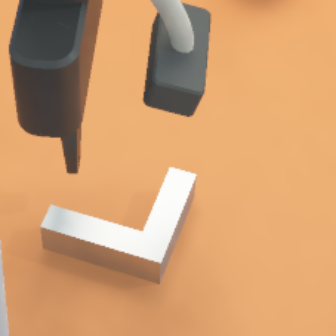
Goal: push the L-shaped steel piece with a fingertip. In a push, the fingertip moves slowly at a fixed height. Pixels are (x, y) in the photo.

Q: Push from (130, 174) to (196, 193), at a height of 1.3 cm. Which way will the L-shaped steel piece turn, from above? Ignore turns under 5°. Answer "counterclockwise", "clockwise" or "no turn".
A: clockwise
